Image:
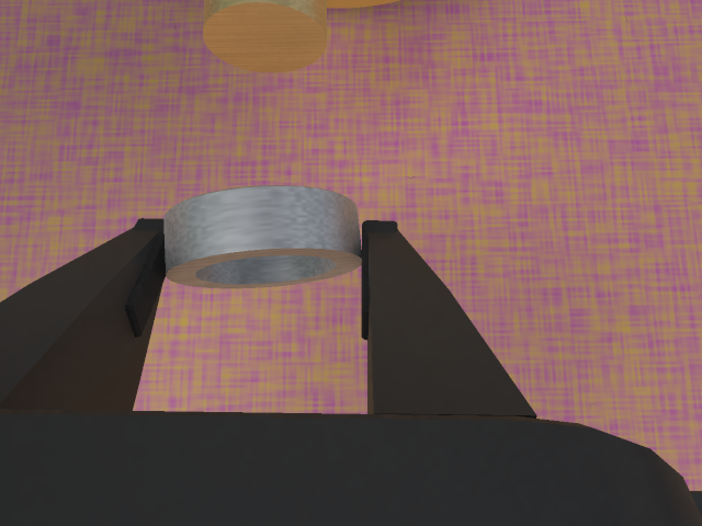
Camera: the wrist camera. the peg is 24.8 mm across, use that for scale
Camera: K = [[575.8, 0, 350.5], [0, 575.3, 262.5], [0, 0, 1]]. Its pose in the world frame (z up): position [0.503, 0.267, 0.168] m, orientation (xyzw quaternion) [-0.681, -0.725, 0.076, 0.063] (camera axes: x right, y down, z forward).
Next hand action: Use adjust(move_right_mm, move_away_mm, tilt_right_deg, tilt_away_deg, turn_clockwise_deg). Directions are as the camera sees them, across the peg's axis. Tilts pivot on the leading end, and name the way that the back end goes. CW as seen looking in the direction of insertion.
adjust(0.0, -0.1, -5, 1, 0)
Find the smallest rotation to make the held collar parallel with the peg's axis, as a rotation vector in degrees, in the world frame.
[0, 0, -5]
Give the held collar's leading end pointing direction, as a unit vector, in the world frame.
[-0.99, -0.16, 0.00]
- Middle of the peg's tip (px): (265, 41)
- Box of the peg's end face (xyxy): [203, 2, 326, 72]
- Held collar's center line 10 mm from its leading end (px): (266, 267)
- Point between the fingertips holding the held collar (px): (268, 233)
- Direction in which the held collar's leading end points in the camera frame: [-0.10, -0.98, 0.19]
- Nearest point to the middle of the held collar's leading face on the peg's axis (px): (263, 216)
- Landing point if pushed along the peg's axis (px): (265, 41)
